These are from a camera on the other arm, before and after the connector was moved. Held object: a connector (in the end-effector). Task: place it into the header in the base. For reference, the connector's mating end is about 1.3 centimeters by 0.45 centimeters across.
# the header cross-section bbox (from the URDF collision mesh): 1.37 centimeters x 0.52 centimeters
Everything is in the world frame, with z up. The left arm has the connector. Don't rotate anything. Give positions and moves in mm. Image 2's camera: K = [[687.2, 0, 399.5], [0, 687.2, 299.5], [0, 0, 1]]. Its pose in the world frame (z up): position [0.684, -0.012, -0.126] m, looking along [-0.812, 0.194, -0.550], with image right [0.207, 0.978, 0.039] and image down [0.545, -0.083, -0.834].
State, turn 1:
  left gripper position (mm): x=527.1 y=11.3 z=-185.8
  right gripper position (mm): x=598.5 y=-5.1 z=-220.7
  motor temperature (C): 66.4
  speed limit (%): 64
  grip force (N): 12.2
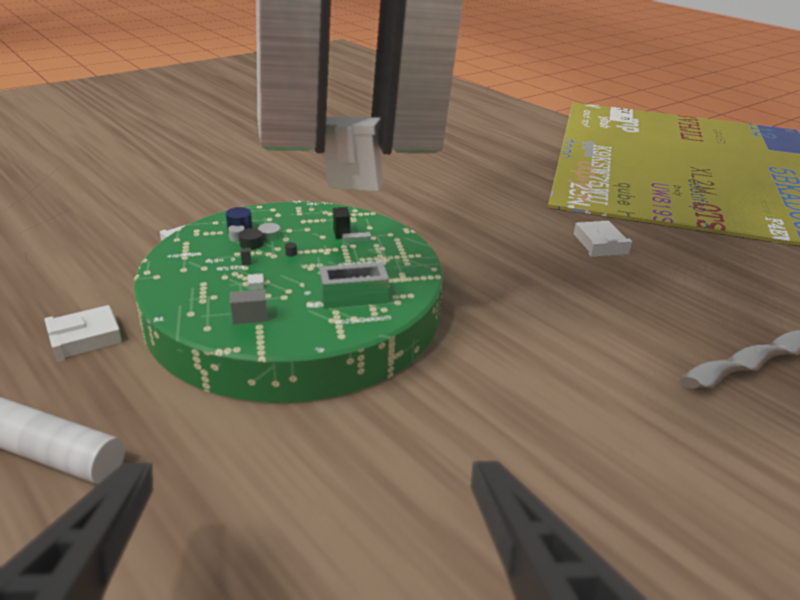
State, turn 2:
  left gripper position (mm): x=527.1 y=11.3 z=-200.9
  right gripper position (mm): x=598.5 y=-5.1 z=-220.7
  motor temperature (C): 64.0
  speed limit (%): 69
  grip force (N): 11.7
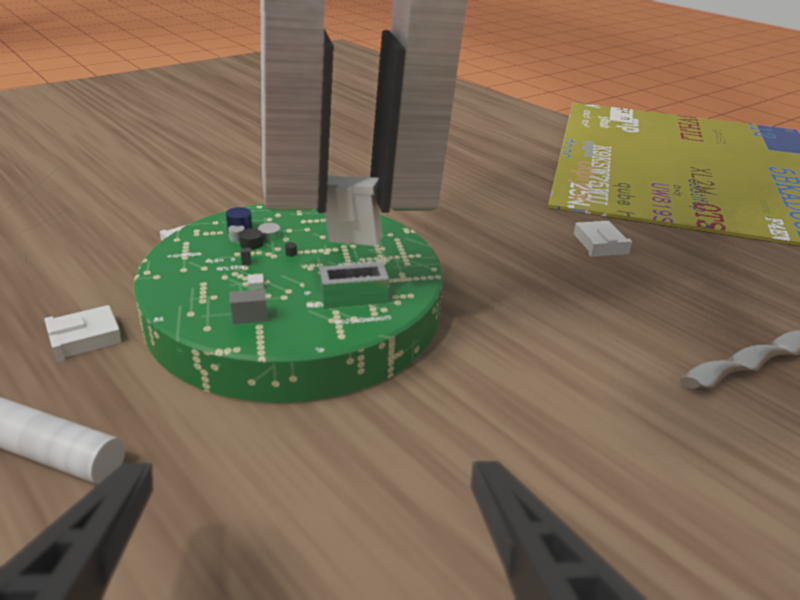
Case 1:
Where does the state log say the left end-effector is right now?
x=527.1 y=11.3 z=-200.9
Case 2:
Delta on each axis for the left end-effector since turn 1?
x=0.0 y=0.0 z=-15.1
